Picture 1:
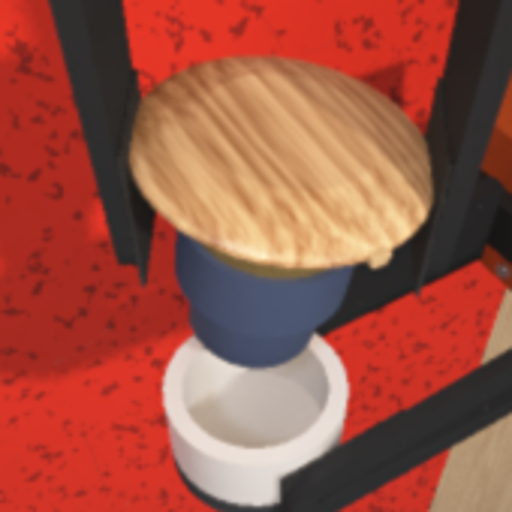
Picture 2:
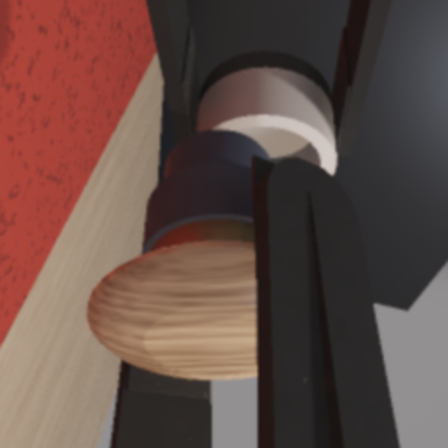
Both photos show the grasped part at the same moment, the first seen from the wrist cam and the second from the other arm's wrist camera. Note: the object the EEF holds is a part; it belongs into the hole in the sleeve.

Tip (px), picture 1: (251, 320)
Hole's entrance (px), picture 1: (255, 385)
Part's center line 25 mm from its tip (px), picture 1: (266, 243)
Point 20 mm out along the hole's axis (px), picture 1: (255, 329)
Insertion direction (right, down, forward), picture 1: [-0.01, 0.58, 0.81]
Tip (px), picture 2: (219, 168)
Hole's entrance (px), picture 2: (264, 166)
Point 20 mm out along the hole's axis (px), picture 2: (262, 222)
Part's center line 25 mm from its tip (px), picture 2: (220, 238)
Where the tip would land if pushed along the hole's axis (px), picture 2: (220, 150)
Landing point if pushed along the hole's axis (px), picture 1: (251, 337)
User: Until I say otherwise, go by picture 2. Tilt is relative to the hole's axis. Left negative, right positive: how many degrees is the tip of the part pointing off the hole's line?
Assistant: -4°
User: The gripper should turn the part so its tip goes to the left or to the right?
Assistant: So the tip goes to the right.
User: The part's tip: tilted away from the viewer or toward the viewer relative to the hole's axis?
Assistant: Away
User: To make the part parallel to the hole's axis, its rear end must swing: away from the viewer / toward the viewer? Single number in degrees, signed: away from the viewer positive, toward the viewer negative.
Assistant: 6
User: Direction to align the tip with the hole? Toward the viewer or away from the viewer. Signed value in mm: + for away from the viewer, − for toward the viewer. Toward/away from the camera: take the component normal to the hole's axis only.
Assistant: 6.1
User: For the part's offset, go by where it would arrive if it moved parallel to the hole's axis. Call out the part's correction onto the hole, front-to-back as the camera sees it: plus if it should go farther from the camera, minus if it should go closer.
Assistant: +6.1 mm
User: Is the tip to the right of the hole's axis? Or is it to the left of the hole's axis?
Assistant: Left
